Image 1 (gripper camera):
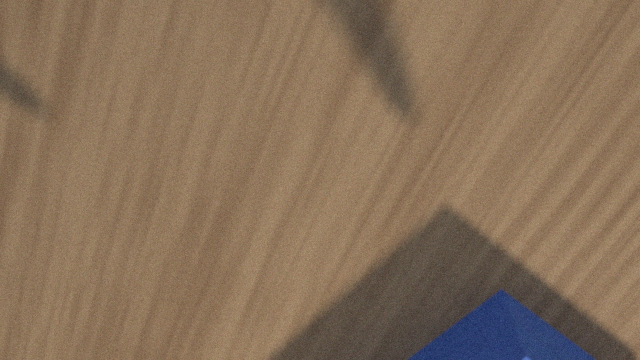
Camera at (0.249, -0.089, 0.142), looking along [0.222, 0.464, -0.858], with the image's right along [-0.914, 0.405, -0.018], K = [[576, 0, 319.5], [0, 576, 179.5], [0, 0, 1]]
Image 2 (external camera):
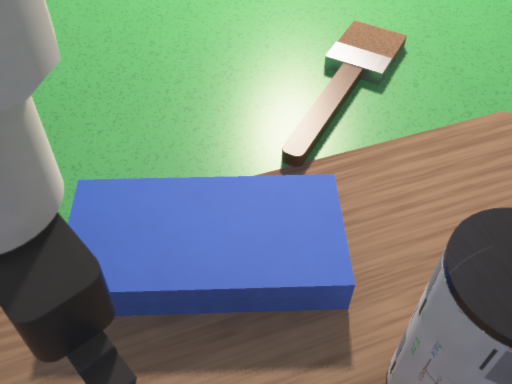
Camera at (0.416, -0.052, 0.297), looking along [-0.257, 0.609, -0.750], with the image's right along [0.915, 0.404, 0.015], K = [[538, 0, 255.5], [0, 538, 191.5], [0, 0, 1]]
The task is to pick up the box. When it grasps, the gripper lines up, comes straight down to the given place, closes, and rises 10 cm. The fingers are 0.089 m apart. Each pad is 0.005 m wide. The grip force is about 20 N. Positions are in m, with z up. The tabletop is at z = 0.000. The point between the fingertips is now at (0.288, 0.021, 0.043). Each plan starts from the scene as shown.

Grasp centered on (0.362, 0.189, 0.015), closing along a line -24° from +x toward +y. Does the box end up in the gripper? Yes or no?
No

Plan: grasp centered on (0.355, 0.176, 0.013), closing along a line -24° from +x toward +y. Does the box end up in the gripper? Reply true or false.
false
